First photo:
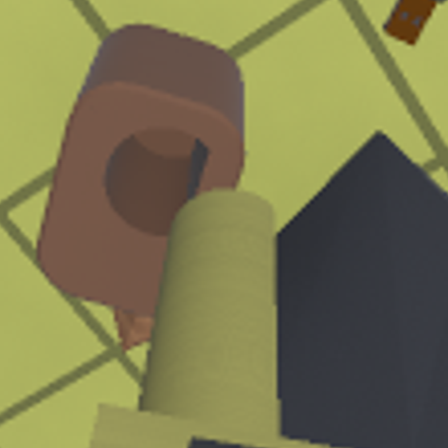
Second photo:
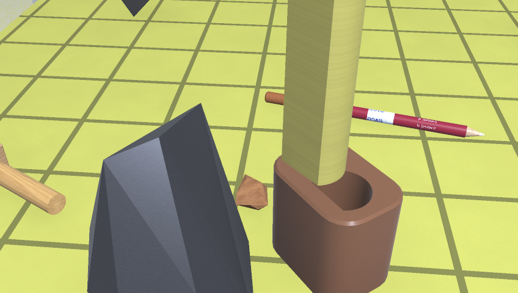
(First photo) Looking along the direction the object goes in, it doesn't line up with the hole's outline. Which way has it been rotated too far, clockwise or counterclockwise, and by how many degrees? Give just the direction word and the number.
counterclockwise 6
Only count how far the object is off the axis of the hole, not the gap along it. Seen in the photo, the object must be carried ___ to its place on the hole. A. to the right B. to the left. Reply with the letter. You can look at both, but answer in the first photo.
B
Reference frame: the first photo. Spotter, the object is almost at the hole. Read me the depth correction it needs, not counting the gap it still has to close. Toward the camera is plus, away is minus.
+4.0 mm
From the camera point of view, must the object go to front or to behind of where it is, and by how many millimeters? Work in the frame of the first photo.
To front, 4.0 mm
